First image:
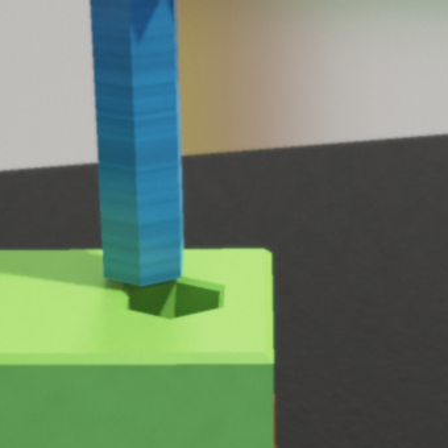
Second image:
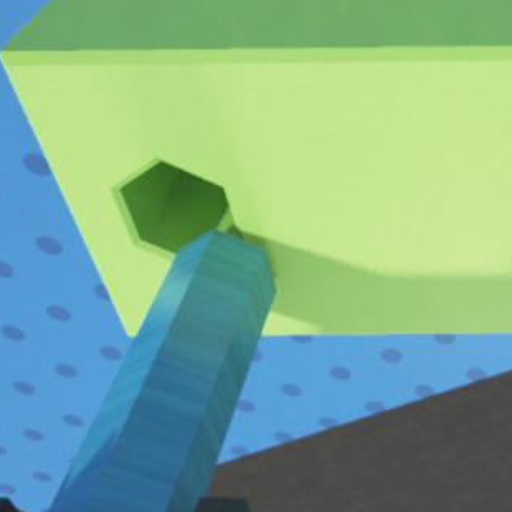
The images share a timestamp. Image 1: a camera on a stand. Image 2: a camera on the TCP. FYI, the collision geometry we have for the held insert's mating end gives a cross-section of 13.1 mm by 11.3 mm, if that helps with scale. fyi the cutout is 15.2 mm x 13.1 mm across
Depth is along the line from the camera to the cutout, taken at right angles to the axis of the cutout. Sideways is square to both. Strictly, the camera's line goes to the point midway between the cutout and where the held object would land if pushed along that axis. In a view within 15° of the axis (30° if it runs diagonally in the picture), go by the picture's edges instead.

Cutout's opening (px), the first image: [173, 296]
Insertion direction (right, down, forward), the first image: [0.01, 0.91, 0.41]
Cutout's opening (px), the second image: [179, 217]
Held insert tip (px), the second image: [228, 270]
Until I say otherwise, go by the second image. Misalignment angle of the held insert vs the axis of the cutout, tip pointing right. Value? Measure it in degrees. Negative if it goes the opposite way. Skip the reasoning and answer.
0
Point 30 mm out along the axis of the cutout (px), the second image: [96, 376]
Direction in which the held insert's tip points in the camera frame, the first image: [0.01, 0.91, 0.41]
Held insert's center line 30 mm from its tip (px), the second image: [159, 434]
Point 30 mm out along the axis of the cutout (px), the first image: [167, 90]
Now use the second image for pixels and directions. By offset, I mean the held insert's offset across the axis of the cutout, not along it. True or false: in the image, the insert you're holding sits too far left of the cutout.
False
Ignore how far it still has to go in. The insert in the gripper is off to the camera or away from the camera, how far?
Away from the camera, 3.4 mm.
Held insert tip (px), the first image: [144, 269]
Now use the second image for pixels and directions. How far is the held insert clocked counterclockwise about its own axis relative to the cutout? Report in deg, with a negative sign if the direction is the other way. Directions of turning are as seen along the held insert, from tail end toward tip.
-1
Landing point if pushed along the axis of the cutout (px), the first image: [144, 277]
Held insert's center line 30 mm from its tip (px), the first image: [136, 68]
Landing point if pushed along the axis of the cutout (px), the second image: [231, 265]
